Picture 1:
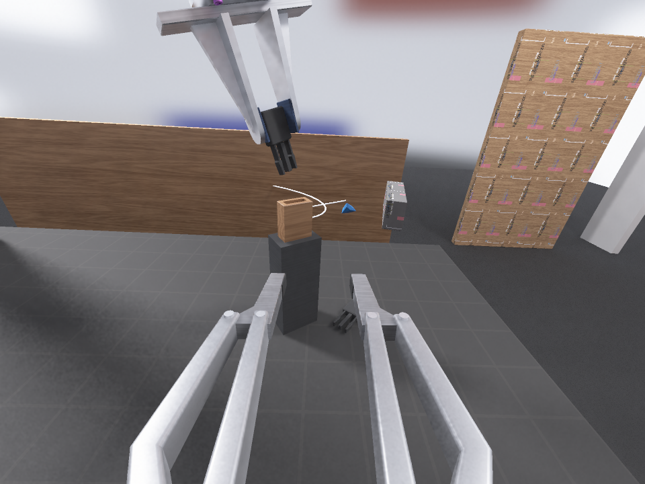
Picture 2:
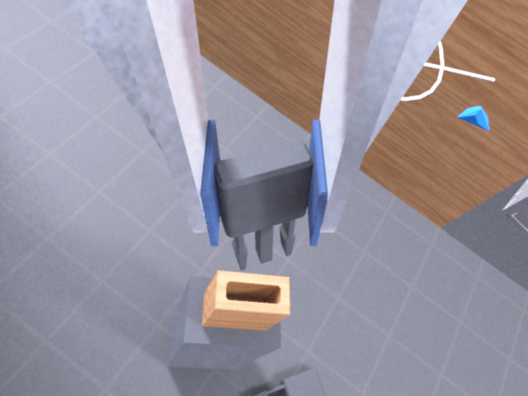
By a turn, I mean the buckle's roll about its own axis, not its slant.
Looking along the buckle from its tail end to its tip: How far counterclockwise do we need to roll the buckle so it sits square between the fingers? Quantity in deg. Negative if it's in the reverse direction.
-19
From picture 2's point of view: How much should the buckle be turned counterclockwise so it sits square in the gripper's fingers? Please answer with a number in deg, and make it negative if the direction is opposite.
-19
